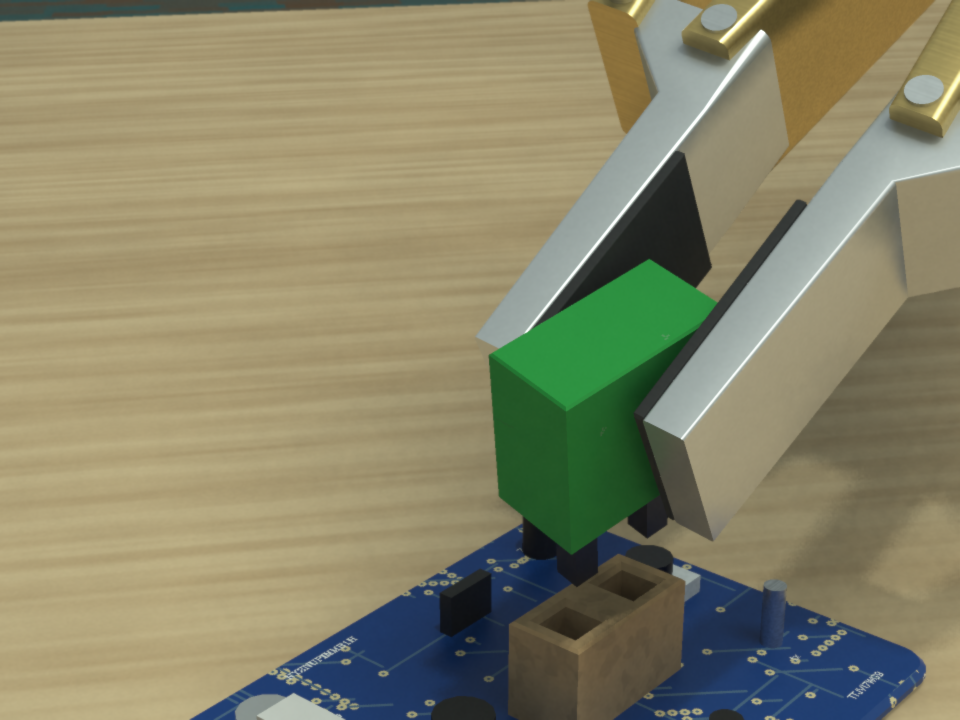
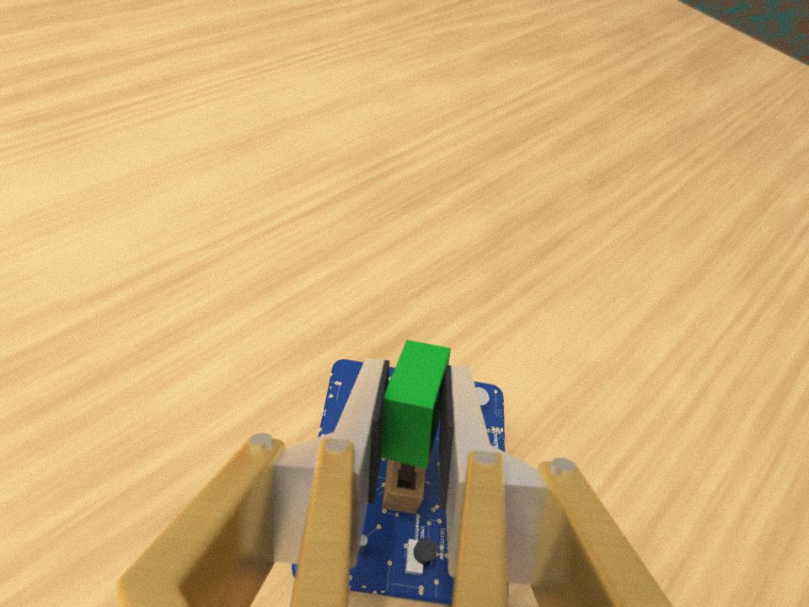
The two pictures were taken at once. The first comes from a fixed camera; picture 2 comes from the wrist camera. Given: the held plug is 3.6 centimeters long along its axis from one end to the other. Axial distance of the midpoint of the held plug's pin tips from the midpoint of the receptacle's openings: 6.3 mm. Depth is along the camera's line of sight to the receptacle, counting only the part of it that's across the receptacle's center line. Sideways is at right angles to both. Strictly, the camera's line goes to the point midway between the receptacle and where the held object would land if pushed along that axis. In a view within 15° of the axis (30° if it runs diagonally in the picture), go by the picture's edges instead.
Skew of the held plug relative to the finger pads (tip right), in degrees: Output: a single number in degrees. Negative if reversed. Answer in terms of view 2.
0
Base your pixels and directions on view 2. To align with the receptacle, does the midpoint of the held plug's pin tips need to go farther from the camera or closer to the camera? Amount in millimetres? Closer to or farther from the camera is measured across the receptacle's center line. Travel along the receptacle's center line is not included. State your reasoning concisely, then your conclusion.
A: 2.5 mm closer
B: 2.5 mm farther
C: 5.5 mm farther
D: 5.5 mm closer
View 2: tip at (412, 460), receptacle at (409, 460)
View 1: tip at (613, 547), receptacle at (599, 599)
Let g be the gap along the axis, d the offset away from view 2's camera, and s the offset to the right in view 2
s ≈ 0.8 mm
In view 2 it looks 0.4 mm out along the axis: 0.43 g + 0.9 d = 0.4
In view 1 it looks 6.5 mm out along the axis: 0.86 g - 0.31 d + 0.41 s = 6.5
Solving: g = 6.3 mm, d = -2.5 mm
Answer: B
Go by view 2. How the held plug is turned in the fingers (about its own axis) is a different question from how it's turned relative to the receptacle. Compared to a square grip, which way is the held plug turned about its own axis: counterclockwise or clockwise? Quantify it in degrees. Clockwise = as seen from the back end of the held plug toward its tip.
10° clockwise
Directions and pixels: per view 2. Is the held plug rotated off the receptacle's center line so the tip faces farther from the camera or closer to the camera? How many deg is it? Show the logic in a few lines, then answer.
Tip at (412, 460)
30 mm back along its center line: (417, 387)
If it were straight, that would be at (432, 413)
The difference has a component of 20.4 px farther from the camera
At about 3.19 px/mm, that's 20.4 / 3.19 = 6.4 mm
Its back end leans asin(6.4 / 30) = 12° that way, so its tip points closer to the camera
Answer: 12° closer
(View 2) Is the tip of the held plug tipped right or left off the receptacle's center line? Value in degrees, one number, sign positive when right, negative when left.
12
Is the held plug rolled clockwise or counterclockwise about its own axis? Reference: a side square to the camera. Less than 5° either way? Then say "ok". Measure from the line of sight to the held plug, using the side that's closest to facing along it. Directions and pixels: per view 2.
Clockwise
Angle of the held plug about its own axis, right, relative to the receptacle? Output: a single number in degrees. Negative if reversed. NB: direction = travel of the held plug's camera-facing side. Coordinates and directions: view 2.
-11
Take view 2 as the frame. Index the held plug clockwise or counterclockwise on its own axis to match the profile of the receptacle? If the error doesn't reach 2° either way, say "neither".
Counterclockwise
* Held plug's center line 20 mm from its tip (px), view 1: (611, 432)
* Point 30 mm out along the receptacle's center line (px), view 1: (606, 383)
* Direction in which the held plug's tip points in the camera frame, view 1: [0.06, 0.75, 0.66]
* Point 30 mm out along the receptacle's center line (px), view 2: (428, 415)
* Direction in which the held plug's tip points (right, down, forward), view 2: [-0.04, 0.82, 0.57]
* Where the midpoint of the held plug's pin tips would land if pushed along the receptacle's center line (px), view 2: (408, 468)
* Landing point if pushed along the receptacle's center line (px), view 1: (611, 591)
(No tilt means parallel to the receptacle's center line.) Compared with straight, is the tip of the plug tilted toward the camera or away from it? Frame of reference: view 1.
The tip is tilted 17° away from the camera.
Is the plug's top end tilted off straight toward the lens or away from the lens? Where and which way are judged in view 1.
Toward the lens, 17 degrees.
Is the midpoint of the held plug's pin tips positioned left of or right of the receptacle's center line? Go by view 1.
Right
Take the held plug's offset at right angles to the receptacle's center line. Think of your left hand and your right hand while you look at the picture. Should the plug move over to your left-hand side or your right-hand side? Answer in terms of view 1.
It should move over to the left-hand side.
